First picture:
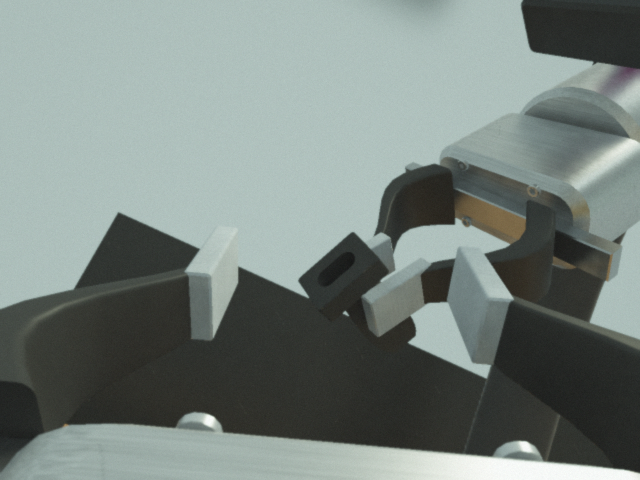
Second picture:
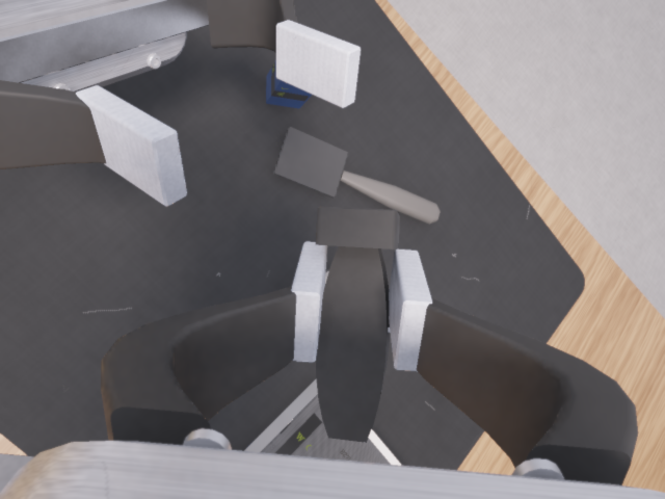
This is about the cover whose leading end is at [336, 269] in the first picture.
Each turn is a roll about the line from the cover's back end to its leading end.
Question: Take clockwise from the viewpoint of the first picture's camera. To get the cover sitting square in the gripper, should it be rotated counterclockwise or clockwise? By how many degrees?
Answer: 8.4 degrees counterclockwise
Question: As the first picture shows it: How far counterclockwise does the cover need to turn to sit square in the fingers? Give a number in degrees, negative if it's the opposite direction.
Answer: +8.4
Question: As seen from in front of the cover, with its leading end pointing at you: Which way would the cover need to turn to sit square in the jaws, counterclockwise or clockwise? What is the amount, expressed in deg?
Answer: 8.4 degrees counterclockwise
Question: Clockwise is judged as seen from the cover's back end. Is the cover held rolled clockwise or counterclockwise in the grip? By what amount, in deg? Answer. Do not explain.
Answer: 8.4 degrees counterclockwise
